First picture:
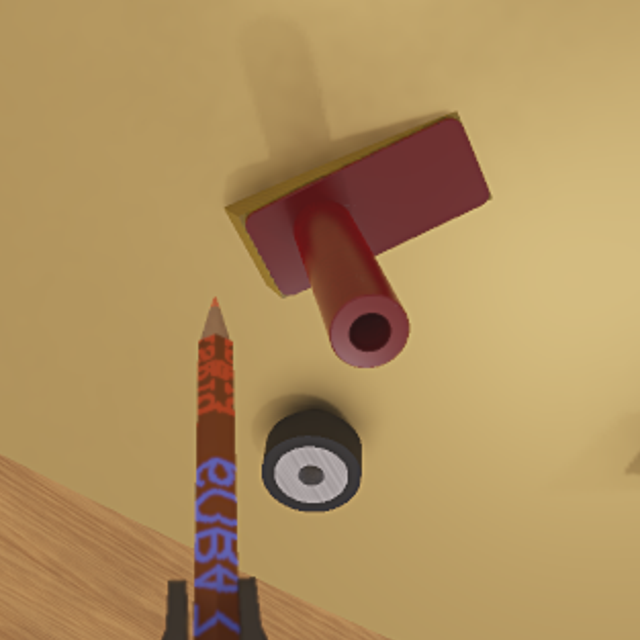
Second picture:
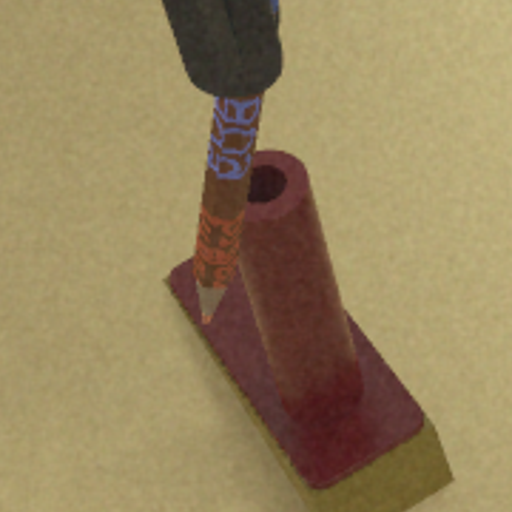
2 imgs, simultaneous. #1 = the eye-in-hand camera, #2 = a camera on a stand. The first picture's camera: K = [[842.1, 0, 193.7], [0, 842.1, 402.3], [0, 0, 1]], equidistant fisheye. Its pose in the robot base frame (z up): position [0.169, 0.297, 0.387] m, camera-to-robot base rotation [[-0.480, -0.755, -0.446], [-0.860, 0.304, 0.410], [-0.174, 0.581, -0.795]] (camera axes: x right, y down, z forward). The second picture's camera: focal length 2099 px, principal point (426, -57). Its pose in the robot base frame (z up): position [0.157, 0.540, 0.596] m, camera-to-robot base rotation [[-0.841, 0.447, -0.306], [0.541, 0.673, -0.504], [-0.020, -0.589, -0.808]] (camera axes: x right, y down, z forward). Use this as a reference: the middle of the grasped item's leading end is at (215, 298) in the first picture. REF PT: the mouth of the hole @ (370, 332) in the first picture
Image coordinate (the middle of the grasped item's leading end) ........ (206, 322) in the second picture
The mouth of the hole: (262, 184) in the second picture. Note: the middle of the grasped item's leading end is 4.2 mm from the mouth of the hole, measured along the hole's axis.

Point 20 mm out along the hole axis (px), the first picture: (387, 373)
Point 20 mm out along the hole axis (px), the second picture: (243, 120)
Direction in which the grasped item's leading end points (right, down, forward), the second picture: [-0.16, 0.71, 0.69]
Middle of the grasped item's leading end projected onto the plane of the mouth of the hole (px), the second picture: (210, 335)
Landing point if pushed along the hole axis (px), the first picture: (214, 291)
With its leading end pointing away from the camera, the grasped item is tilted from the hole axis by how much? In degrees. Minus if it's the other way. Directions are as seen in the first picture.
-16
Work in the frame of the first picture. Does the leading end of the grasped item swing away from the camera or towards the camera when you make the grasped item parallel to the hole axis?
Away
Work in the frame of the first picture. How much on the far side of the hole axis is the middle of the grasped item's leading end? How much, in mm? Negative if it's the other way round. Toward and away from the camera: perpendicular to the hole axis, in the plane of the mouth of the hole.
-20.4
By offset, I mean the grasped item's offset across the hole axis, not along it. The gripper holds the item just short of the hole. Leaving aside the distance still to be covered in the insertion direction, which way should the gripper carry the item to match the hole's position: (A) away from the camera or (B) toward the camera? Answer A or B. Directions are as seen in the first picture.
A
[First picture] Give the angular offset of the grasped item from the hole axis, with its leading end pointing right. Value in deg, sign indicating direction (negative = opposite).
6
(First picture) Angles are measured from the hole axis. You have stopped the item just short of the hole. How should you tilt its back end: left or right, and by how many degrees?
Right, 6°
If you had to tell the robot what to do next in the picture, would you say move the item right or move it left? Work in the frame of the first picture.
I'd say move it right.
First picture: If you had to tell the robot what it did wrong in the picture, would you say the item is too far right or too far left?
I'd say it's too far left.
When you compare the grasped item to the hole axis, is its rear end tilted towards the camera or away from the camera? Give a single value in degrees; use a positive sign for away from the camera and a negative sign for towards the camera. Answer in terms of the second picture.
-5
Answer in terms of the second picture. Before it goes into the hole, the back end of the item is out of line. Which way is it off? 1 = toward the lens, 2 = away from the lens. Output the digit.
1
